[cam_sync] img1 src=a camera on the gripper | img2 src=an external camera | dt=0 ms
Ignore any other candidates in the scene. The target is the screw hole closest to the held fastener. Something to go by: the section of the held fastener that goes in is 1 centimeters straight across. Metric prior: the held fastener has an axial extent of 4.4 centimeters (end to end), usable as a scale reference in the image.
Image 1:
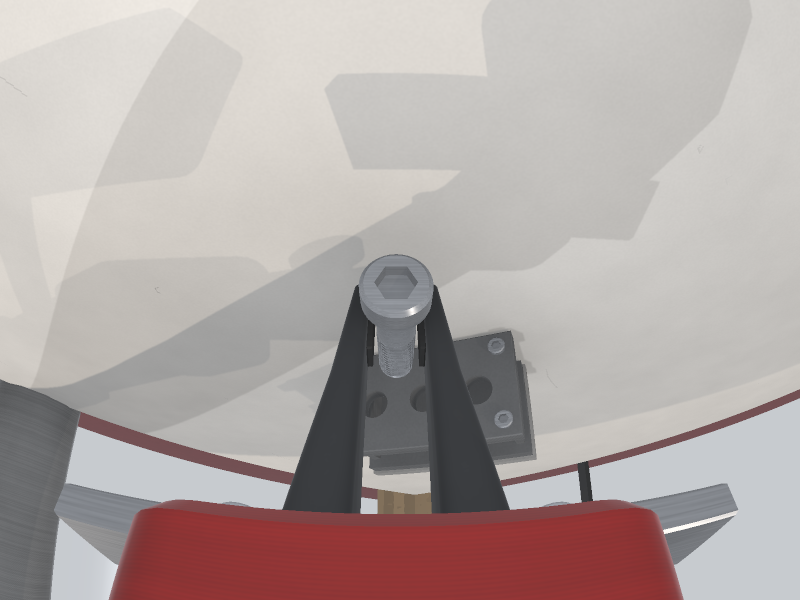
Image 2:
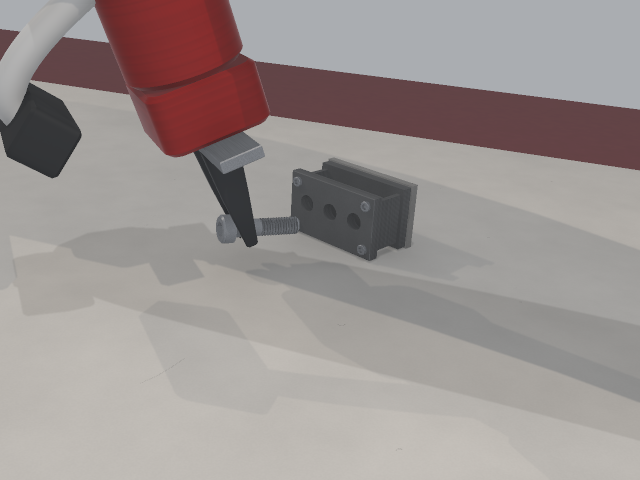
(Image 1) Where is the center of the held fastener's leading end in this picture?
(396, 362)
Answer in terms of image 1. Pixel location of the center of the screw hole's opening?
(423, 397)
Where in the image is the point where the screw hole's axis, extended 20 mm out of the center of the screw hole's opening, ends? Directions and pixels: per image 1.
(403, 376)
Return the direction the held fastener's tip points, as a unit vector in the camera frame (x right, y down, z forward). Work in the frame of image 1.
[0.00, 0.49, 0.87]
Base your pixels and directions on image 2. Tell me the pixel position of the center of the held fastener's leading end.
(296, 225)
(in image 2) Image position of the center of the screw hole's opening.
(329, 212)
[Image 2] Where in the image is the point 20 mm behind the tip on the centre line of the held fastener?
(262, 226)
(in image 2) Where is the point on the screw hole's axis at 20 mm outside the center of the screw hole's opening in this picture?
(305, 220)
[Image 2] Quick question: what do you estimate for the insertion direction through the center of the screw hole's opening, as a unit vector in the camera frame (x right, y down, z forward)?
[0.69, -0.24, 0.69]
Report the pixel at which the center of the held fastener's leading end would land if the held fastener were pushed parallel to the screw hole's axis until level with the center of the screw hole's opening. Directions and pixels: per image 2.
(328, 214)
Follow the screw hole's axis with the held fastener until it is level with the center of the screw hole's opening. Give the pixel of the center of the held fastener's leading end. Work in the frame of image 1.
(425, 393)
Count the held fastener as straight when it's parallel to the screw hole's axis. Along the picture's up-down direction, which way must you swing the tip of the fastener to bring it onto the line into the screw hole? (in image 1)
Downward
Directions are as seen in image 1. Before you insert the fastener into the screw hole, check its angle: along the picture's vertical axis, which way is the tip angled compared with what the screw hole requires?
Up
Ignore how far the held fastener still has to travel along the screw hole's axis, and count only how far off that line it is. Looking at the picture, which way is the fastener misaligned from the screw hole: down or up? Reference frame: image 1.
Up
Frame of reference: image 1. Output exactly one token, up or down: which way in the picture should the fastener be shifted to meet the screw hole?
down
